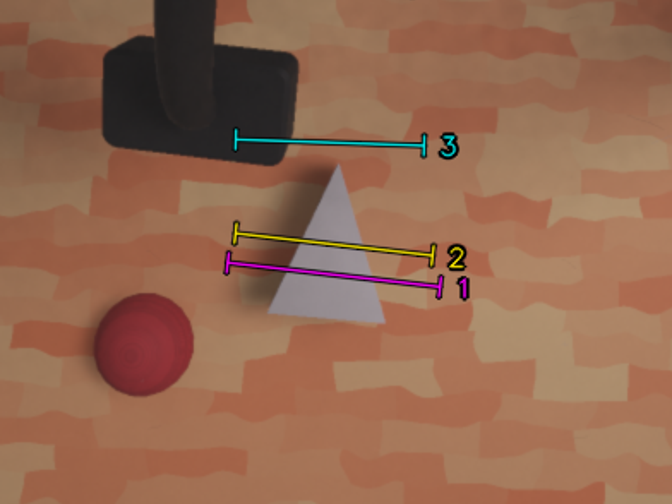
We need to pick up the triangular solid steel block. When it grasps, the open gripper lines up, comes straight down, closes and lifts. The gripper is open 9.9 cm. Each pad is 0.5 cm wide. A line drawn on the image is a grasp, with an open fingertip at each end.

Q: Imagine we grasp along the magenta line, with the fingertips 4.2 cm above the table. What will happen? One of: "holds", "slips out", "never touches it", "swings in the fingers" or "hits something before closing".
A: never touches it
